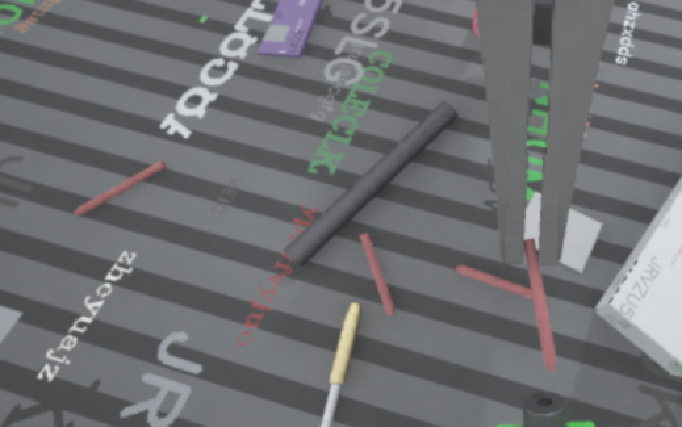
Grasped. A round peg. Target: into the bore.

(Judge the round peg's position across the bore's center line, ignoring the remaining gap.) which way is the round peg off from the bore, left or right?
right

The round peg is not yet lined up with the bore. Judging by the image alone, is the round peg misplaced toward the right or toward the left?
Toward the right

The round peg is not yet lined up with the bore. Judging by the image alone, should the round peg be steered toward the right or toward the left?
Toward the left

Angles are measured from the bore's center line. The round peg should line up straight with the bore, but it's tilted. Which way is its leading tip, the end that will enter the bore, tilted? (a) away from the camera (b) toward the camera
b

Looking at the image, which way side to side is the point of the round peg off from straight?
Right

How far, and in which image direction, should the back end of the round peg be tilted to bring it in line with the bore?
10° to the right
